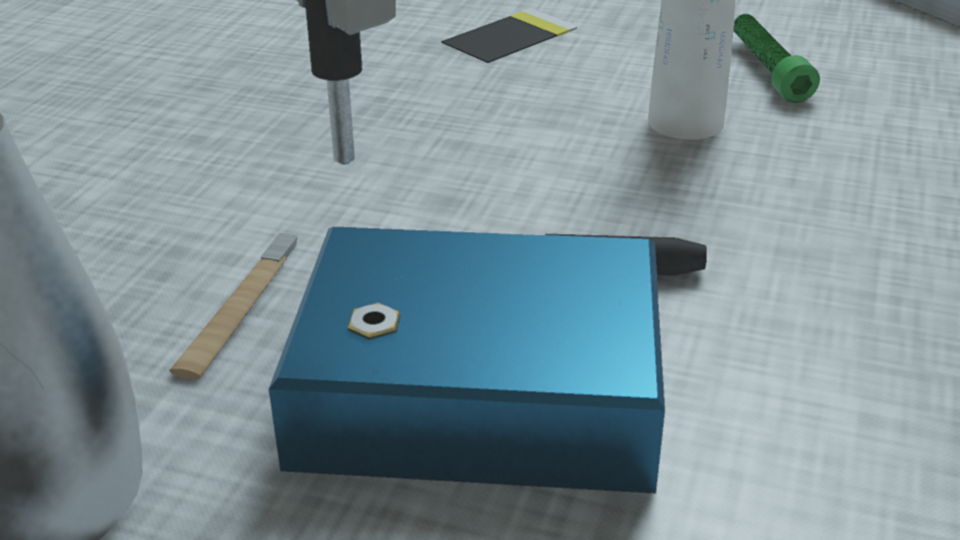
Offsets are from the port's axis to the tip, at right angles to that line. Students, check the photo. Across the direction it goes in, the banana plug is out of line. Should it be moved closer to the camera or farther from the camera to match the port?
Closer

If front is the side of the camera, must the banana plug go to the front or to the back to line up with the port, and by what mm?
To the front, 9 mm.

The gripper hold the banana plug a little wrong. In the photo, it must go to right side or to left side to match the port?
Right side

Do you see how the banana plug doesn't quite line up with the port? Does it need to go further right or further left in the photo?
It needs to go further right.
